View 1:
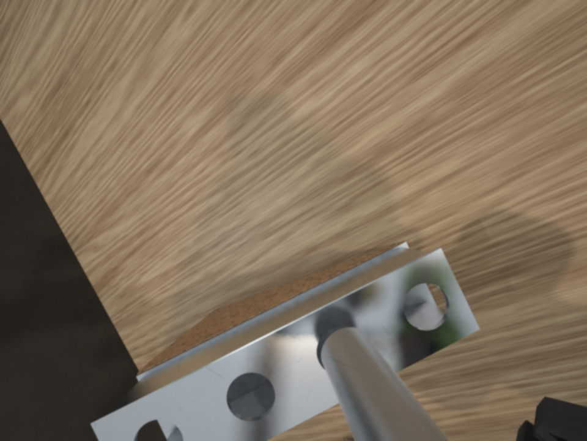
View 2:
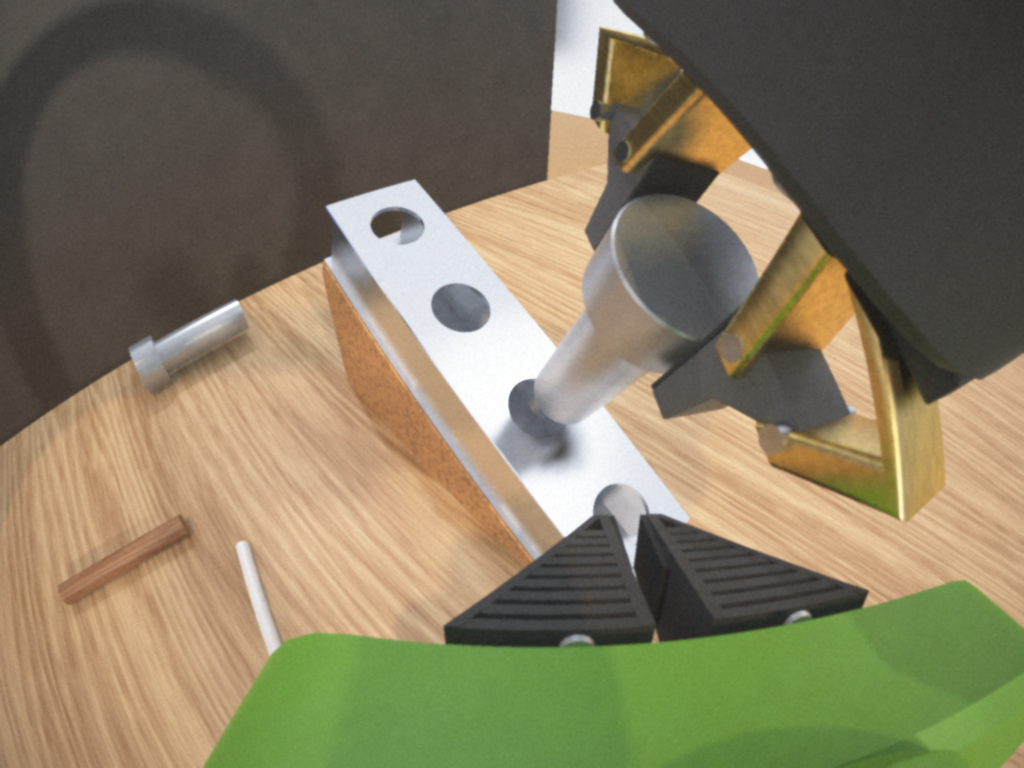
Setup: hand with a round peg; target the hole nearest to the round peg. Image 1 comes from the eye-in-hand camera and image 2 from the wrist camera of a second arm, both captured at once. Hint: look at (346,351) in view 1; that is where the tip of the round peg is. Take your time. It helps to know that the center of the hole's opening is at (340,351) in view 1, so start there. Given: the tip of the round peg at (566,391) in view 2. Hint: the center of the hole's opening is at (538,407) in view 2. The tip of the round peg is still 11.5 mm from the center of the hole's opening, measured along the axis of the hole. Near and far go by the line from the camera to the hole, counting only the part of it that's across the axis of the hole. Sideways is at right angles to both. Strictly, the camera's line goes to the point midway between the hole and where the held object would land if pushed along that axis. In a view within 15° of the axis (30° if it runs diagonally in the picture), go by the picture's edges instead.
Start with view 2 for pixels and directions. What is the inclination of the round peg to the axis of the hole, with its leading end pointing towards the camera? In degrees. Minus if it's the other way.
-12
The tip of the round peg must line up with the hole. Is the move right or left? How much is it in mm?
left, 3.6 mm
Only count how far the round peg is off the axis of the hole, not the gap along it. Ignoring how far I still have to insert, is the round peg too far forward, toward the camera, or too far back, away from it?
It's too far back.
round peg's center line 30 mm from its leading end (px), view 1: (384,417)
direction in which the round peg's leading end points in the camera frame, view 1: [-0.18, -0.13, 0.97]
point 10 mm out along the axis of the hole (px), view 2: (549,394)
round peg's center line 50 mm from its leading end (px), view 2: (627,329)
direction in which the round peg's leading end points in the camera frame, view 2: [-0.20, 0.32, 0.93]
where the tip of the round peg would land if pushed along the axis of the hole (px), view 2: (553,405)
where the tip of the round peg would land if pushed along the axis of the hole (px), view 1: (340,338)
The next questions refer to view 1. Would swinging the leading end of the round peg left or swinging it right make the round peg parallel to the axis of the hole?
right
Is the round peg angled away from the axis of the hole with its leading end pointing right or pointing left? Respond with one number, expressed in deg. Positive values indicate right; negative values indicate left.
-4
